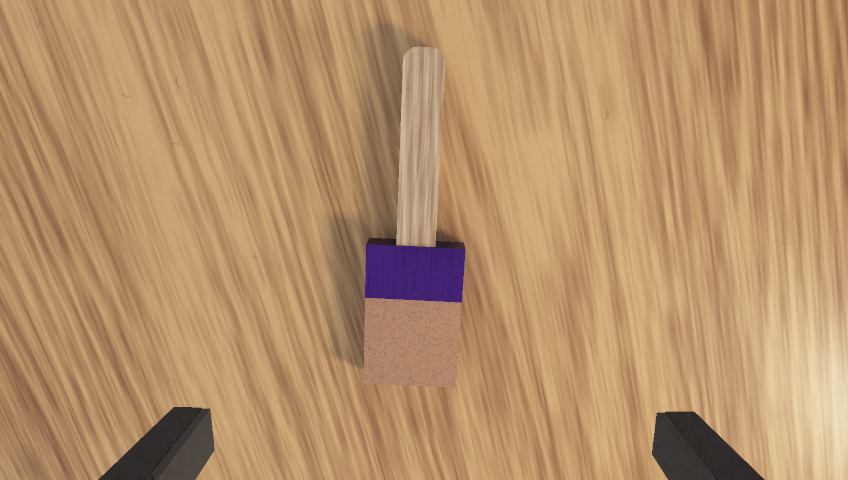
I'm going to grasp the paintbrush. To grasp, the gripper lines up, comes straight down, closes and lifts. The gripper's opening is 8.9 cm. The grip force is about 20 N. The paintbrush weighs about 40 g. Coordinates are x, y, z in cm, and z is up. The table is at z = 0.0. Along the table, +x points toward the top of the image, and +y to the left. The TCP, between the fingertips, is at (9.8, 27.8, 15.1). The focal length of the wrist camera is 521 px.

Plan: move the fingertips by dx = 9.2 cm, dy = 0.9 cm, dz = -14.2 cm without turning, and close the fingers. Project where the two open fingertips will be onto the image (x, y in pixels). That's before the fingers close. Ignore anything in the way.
(308, 42) and (517, 41)

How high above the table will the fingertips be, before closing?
0.9 cm

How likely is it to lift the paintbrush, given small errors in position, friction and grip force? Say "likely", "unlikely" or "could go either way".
could go either way

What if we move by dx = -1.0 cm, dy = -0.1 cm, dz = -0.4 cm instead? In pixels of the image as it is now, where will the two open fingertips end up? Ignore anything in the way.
(232, 457) and (647, 461)

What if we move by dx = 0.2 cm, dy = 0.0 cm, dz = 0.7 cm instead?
(197, 438) and (669, 442)
